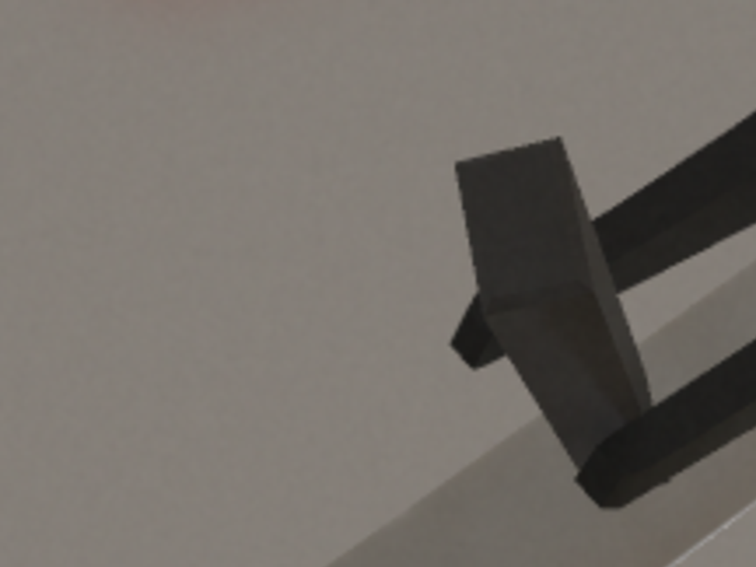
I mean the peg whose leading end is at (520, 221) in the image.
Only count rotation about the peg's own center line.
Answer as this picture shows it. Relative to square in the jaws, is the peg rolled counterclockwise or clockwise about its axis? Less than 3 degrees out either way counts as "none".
Clockwise
